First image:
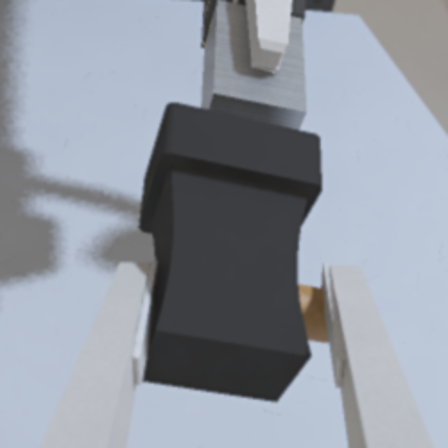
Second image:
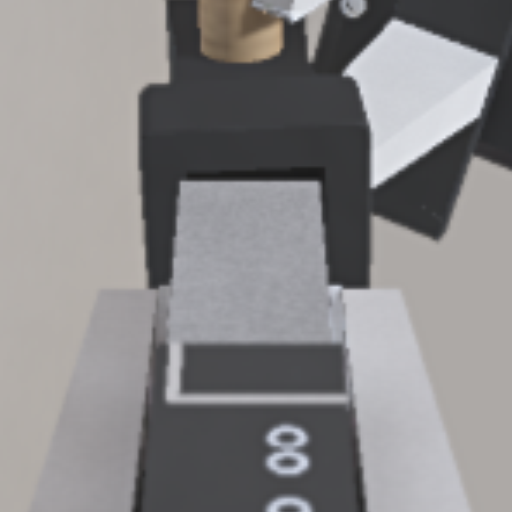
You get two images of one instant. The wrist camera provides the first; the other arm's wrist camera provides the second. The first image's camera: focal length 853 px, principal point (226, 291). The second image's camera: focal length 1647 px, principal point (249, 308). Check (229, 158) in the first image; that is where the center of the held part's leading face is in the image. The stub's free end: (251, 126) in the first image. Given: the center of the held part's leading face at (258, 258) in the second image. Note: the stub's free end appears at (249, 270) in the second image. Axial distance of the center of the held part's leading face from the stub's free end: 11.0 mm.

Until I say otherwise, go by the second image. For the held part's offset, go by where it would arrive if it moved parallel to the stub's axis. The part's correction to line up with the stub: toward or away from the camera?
Toward

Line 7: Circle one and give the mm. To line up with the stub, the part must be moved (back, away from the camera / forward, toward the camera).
Forward, toward the camera, 4.6 mm
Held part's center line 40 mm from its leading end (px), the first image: (221, 342)
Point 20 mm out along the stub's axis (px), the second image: (249, 178)

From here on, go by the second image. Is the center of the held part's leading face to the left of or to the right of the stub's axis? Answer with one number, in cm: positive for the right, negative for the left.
0.09

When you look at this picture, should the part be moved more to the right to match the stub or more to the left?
left
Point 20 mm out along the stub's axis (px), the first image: (251, 201)
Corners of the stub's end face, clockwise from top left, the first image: (213, 92), (306, 112), (287, 157), (199, 140)

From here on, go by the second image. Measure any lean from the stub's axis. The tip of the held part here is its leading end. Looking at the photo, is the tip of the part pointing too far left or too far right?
It's pointing too far right.

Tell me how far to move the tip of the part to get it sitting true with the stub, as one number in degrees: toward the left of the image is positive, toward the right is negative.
3°
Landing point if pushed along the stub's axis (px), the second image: (259, 313)
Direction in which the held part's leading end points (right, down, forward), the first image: [0.03, -0.83, 0.55]

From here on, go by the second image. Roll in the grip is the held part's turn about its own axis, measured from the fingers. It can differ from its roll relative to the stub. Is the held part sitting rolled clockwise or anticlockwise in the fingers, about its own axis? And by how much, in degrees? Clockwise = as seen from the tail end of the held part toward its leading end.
Clockwise, 16 deg
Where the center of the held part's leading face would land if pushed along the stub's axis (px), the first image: (230, 118)
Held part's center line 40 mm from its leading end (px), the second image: (240, 104)

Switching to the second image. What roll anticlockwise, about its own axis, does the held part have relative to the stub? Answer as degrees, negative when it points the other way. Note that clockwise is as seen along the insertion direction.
-2

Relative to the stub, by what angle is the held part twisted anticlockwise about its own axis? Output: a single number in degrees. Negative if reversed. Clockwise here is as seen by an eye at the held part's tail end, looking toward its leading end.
-2
